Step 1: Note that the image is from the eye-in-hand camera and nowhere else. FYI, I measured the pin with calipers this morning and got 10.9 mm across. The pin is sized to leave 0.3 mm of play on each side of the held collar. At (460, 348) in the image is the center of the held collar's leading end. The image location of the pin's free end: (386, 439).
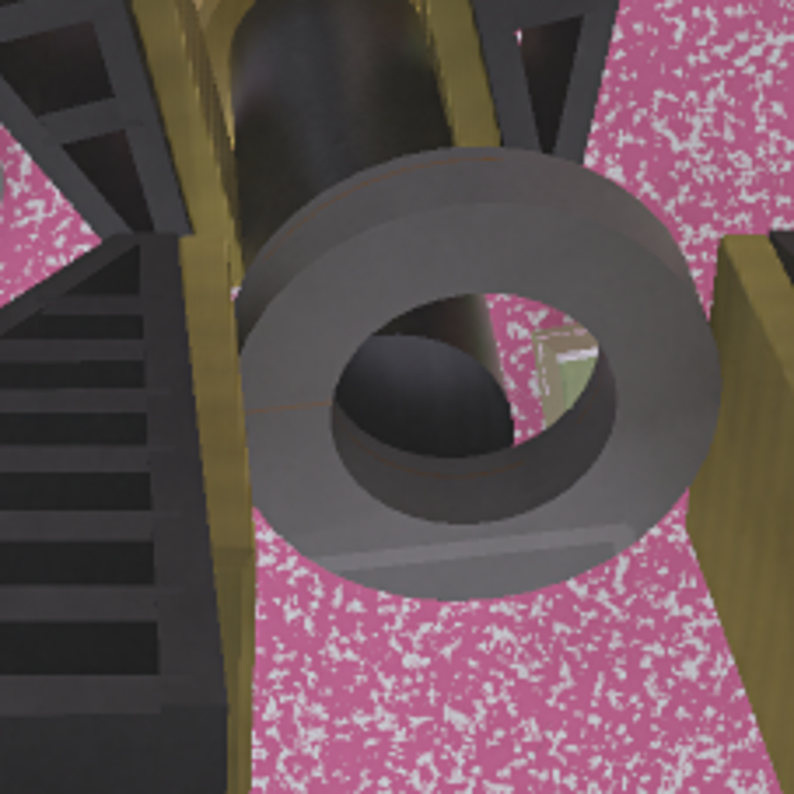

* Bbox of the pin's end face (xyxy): [259, 335, 513, 539]
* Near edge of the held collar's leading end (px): (428, 147)
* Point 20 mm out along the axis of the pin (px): (435, 767)
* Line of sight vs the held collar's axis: 35°
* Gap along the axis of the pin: 0.5 mm
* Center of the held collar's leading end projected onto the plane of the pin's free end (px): (459, 341)
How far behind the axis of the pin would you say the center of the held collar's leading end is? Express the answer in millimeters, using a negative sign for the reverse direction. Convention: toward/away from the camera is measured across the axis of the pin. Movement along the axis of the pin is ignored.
-4.5
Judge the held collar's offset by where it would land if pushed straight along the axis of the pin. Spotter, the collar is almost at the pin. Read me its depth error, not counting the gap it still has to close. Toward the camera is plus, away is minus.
+4.5 mm
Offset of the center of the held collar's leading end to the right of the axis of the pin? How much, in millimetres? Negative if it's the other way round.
3.7
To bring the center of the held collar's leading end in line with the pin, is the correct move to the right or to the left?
Left
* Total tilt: 0°
